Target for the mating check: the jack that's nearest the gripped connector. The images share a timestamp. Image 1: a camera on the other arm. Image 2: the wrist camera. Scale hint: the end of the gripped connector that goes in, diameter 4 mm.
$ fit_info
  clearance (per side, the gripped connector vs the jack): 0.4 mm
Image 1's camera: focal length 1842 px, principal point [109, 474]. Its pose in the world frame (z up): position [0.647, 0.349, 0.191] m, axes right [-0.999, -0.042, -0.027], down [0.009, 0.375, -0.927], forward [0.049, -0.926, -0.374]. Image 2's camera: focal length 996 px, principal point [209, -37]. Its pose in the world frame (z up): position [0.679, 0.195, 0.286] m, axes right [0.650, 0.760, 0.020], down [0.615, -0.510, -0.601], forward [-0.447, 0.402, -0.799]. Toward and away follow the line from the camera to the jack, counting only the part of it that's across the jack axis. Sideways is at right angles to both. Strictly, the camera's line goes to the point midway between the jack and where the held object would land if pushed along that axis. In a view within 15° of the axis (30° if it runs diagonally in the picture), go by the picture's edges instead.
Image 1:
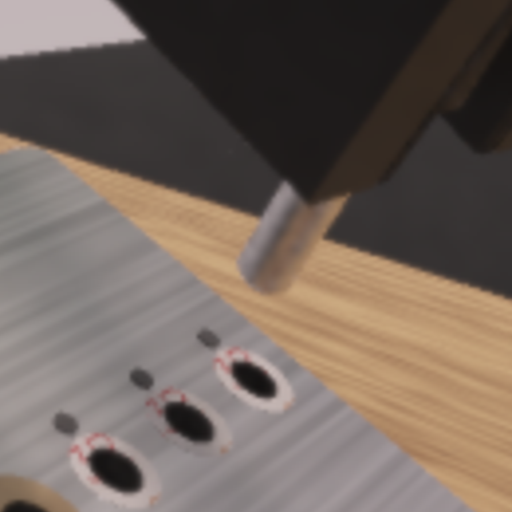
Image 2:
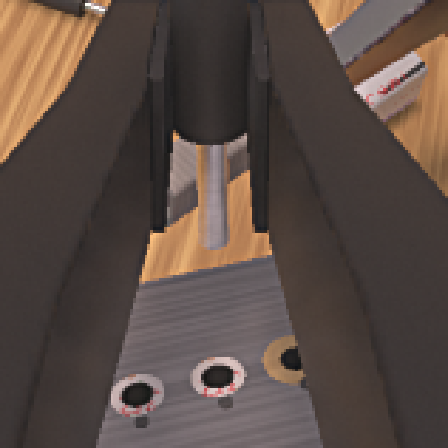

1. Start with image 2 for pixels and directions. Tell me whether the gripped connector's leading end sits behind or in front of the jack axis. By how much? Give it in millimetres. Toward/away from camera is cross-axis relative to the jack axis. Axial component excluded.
behind, 1.7 mm

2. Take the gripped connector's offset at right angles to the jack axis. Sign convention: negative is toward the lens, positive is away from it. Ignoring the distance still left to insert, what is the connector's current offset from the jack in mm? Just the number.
1.7

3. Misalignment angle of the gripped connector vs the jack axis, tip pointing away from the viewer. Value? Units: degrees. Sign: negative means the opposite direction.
0.4

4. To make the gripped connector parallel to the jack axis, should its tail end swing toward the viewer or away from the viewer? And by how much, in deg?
away, 0.4°

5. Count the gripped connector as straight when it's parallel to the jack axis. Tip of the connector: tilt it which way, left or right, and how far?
4.4° to the right
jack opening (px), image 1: [115, 470]
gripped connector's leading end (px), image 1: [259, 279]
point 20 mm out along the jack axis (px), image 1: [249, 268]
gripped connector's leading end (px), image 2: [214, 243]
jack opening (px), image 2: [217, 376]
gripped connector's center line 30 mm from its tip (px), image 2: [208, 40]
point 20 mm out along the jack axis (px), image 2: [203, 258]
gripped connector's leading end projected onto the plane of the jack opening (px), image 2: [229, 366]
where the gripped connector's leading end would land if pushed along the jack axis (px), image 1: [117, 493]
